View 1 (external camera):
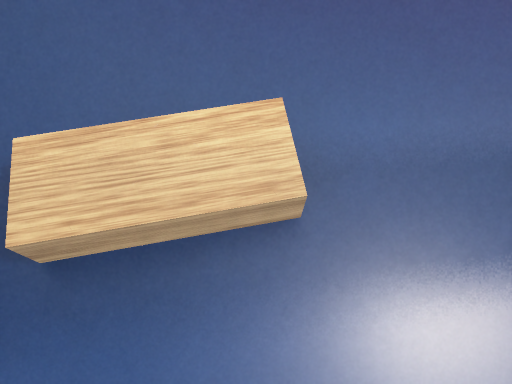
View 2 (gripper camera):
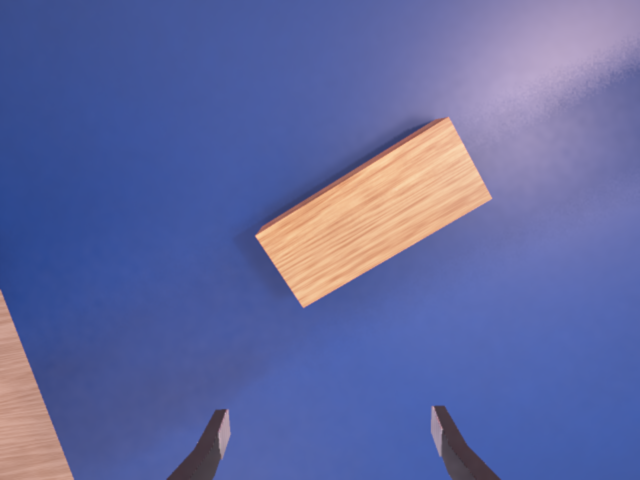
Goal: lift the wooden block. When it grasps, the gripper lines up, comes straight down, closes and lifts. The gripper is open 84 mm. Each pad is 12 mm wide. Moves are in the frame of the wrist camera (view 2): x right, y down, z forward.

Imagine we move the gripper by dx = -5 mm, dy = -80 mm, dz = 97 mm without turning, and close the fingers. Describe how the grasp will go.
A finger hits the wooden block on the way in.

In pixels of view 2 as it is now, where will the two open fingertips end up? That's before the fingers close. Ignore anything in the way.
[252, 234] and [383, 231]
